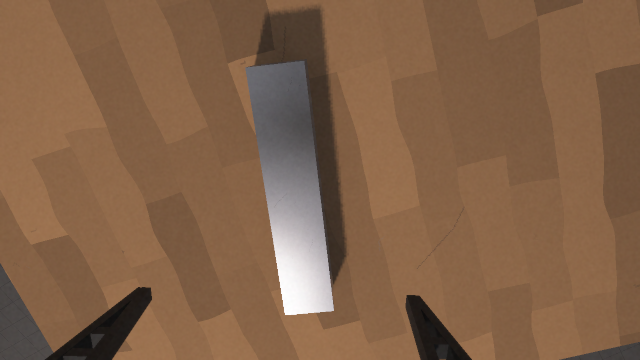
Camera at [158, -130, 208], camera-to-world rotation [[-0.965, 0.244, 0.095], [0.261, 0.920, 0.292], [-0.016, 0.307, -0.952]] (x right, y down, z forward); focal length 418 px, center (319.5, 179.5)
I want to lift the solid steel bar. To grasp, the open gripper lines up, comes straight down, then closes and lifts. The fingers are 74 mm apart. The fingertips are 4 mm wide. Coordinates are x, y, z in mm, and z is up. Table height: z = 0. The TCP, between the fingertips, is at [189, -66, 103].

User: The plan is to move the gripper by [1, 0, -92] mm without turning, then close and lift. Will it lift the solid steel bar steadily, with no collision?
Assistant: Yes.

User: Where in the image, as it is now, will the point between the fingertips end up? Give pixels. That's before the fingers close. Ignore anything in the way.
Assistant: [296, 192]

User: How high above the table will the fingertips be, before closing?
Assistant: 11 mm

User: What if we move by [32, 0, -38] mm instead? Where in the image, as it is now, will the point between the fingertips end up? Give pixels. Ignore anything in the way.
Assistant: [209, 258]

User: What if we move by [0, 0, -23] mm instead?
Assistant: [285, 258]
